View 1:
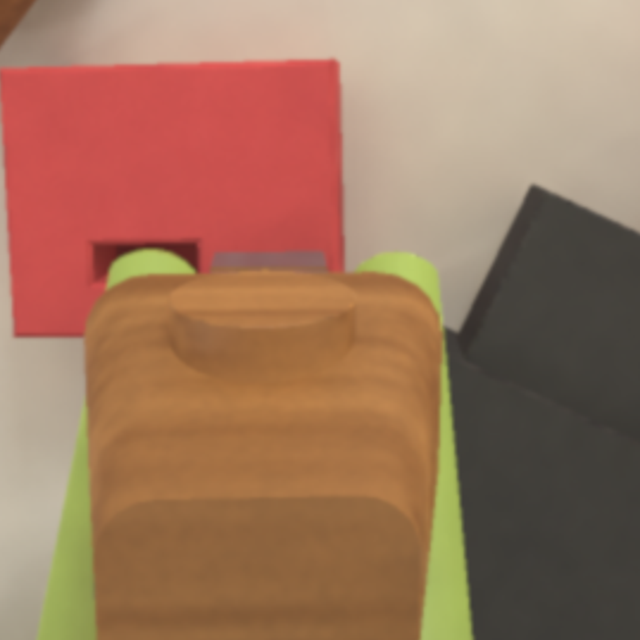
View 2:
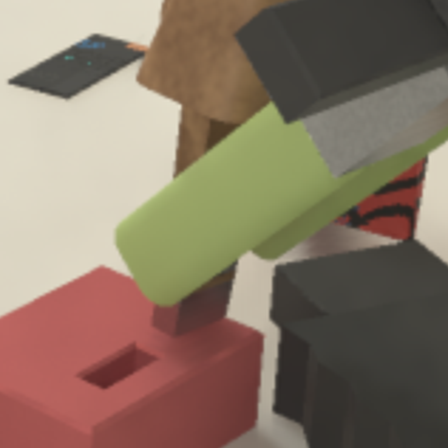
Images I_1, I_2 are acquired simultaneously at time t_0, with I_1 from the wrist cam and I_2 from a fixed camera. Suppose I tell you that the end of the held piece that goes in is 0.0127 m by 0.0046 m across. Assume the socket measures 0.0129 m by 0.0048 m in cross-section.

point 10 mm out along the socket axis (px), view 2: (122, 305)
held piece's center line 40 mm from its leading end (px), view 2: (239, 75)

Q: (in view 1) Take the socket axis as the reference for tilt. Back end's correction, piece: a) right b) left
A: b

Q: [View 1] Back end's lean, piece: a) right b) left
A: a
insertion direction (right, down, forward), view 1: [0.06, -0.09, 0.99]
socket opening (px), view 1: (144, 263)
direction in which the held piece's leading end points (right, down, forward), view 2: [-0.13, 0.85, 0.51]

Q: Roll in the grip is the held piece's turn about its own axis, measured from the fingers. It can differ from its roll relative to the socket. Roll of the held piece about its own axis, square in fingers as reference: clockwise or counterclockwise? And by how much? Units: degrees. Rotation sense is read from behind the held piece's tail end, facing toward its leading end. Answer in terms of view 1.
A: 0 degrees
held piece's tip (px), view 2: (188, 322)
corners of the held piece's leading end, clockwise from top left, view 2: (152, 326), (202, 307), (224, 318), (173, 338)

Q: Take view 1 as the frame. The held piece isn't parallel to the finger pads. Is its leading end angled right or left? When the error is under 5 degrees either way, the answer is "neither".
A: neither
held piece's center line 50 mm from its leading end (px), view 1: (262, 483)
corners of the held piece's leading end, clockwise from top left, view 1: (217, 252), (320, 251), (320, 286), (218, 287)
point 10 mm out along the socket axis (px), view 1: (120, 281)
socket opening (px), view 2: (120, 365)
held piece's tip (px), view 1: (269, 269)
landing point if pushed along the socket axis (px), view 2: (188, 330)
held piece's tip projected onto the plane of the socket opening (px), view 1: (270, 267)
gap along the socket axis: 1.3 mm

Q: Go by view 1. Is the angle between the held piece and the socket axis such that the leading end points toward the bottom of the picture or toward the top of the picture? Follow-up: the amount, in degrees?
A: up, 4 degrees

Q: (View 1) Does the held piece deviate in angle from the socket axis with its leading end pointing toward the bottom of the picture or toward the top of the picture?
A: up

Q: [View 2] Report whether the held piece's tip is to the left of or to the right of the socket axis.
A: right

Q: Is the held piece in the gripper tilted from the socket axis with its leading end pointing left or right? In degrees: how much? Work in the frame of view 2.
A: left, 7 degrees

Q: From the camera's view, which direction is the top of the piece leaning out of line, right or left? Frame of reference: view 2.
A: Right
